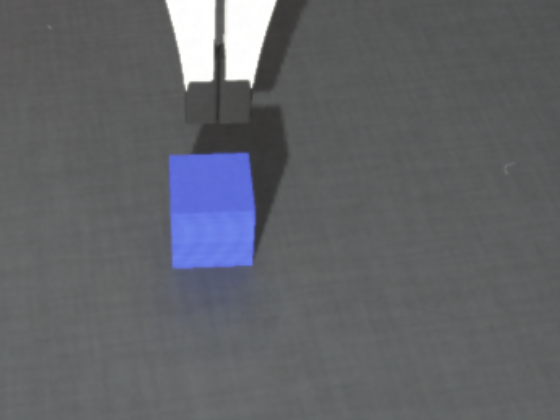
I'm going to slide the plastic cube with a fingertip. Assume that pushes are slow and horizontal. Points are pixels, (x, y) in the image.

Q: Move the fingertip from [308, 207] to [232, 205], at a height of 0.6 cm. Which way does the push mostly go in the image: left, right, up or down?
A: left

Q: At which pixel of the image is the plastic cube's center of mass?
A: [210, 210]

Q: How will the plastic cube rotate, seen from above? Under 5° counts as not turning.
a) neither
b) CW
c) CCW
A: c
